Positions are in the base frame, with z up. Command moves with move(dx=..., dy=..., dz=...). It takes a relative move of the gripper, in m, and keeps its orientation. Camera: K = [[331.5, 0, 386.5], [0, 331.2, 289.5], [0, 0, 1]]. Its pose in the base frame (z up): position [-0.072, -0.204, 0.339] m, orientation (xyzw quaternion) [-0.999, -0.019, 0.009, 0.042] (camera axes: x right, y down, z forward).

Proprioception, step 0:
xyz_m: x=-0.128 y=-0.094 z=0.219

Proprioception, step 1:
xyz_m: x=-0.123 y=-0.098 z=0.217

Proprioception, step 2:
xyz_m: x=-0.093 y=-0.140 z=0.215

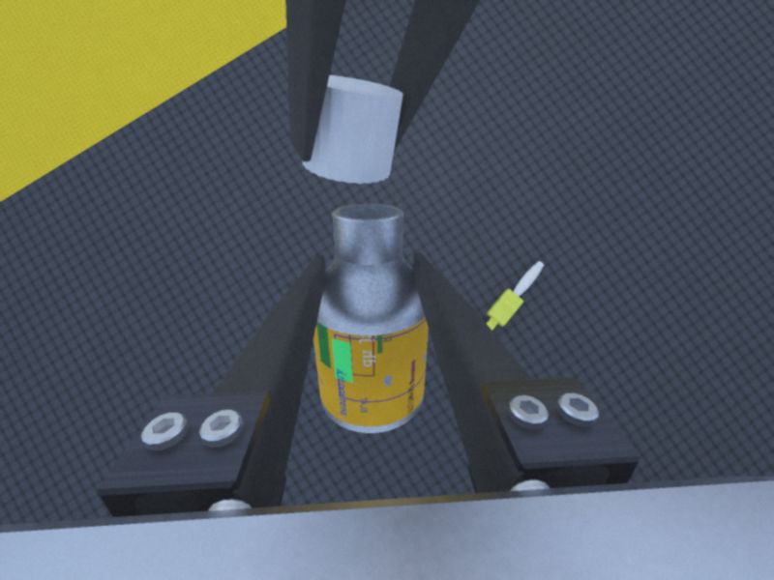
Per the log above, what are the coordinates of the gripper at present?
x=-0.093 y=-0.140 z=0.215
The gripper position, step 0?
x=-0.128 y=-0.094 z=0.219
